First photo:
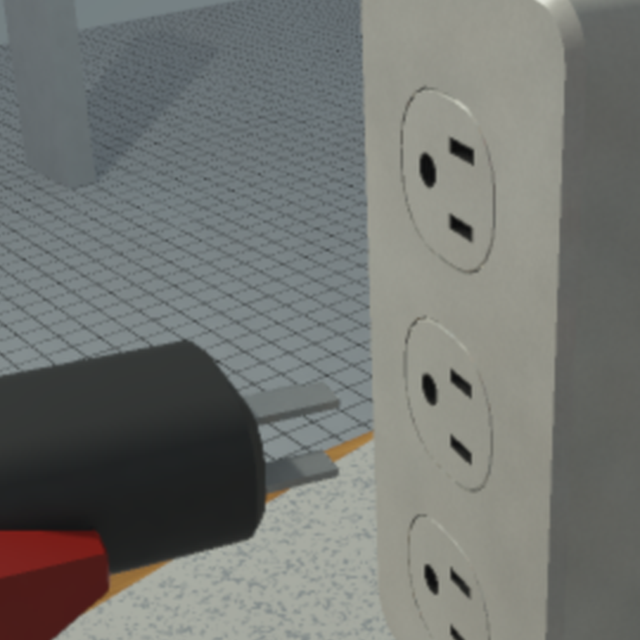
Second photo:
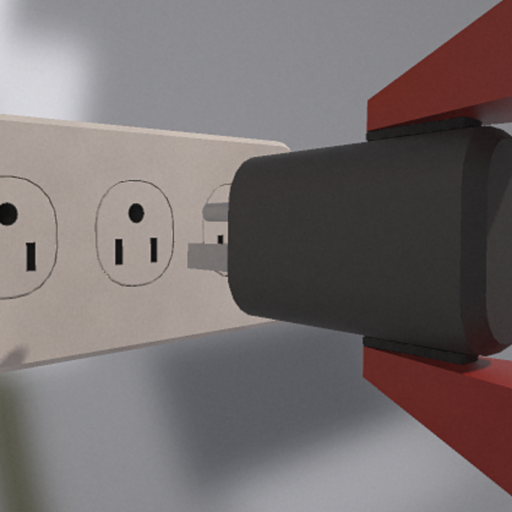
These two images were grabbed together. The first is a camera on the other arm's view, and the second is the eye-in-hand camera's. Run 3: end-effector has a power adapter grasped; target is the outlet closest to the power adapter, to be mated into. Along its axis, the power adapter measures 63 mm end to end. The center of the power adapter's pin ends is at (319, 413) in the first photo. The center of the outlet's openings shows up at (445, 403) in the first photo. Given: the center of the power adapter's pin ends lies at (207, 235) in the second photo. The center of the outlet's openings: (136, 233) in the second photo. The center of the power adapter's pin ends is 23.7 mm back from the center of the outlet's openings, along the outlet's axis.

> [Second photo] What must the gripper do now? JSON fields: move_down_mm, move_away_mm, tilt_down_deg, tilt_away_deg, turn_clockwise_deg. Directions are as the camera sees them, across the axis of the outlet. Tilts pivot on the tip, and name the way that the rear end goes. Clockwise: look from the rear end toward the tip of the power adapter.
{"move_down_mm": -0.2, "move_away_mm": -4.6, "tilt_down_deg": 0, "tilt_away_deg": -2, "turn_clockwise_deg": -2}
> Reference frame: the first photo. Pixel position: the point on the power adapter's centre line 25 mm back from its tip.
(173, 446)
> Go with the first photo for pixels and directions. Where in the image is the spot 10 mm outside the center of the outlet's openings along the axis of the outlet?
(393, 417)
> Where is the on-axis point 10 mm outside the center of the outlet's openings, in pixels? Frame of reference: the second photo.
(158, 233)
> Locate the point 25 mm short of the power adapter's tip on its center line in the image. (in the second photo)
(293, 237)
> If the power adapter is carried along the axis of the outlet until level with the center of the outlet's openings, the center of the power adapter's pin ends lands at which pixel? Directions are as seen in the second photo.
(149, 234)
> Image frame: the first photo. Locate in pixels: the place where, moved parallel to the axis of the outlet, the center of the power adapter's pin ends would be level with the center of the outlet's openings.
(446, 380)
